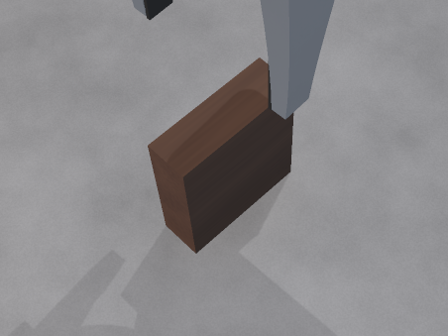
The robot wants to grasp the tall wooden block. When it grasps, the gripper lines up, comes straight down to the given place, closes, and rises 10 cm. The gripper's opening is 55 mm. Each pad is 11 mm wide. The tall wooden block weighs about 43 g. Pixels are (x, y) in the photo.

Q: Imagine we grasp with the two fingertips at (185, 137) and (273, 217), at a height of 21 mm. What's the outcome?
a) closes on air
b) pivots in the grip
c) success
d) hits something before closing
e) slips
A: c
